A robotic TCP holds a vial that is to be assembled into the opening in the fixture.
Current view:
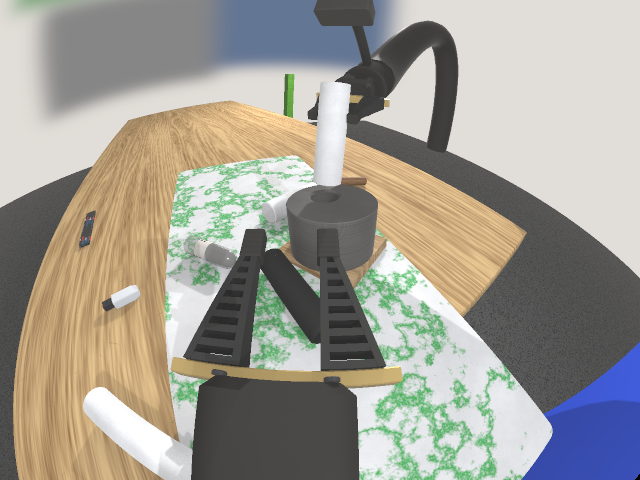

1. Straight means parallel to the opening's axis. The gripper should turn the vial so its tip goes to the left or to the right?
So the tip goes to the right.
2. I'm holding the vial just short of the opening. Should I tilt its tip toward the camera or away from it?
Away from the camera.
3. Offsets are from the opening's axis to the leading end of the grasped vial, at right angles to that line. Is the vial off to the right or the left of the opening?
It's off to the right.
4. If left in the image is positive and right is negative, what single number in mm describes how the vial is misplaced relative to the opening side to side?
-2 mm
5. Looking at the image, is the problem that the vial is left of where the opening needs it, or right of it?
It's right of it.
